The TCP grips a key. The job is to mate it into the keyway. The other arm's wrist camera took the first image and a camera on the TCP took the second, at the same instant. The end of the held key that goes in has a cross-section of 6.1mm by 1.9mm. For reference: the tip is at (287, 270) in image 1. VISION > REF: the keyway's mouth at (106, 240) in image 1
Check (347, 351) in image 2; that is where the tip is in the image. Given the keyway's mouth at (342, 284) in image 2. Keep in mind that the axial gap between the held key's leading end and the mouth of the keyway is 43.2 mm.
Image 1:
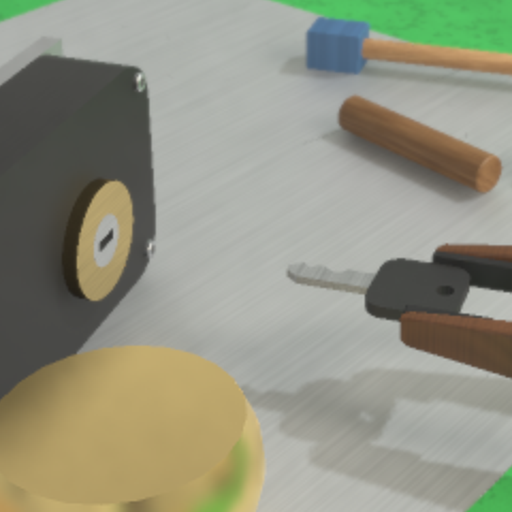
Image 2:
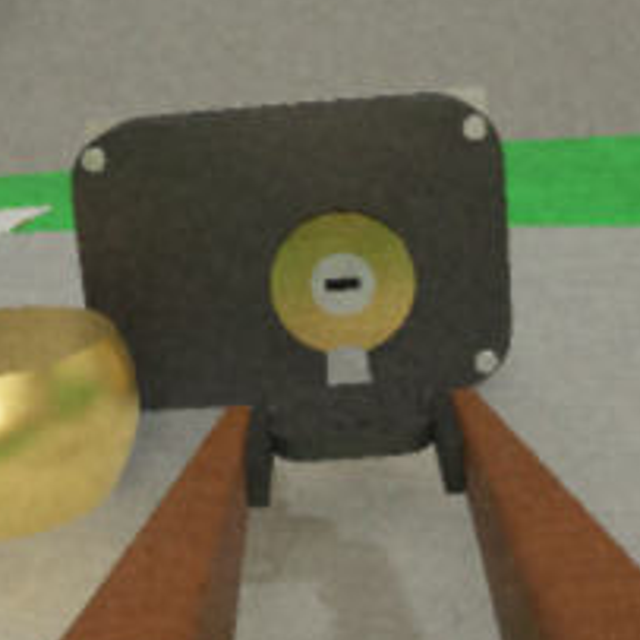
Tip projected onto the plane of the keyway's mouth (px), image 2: (342, 284)
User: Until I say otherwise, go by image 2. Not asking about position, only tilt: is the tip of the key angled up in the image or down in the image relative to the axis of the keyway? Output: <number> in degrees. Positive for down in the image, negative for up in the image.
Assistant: 0.0
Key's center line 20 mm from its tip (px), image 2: (350, 394)
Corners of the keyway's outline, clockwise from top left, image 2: (324, 279), (360, 276), (360, 289), (325, 292)
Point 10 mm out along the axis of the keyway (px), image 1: (147, 247)
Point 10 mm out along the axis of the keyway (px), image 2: (343, 297)
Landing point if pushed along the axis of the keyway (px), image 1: (105, 240)
